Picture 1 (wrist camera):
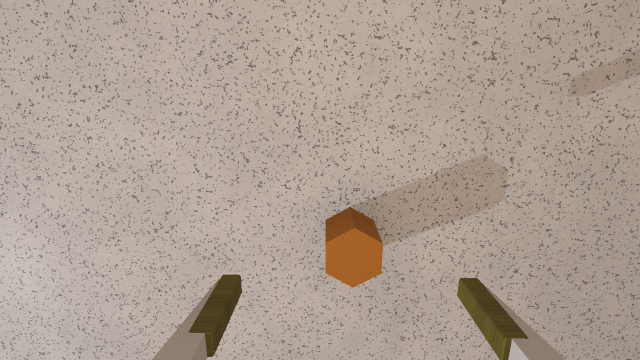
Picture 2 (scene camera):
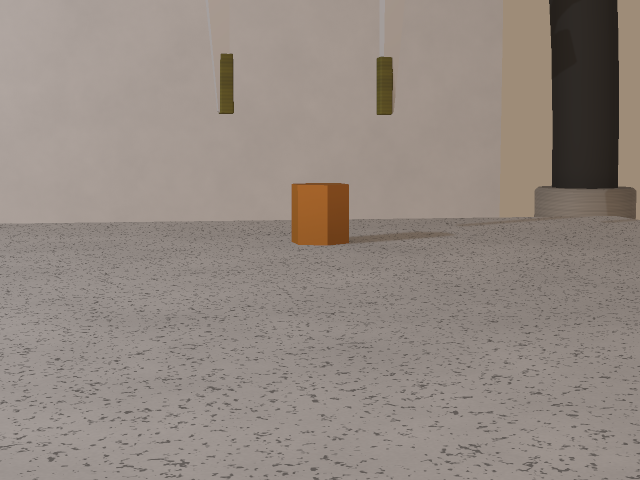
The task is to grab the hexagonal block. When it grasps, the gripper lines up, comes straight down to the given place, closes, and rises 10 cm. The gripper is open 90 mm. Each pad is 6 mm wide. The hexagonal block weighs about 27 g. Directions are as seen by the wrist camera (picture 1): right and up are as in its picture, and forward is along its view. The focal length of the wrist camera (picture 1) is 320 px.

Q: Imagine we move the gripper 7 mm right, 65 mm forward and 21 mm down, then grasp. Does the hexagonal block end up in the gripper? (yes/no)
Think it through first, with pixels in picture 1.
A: Open fingertips: (277, 283) and (422, 285)
Their height above the table: 19 mm
Way in: clear.
Between the pads: nothing. They close 6 mm to the side of it.
Answer: no
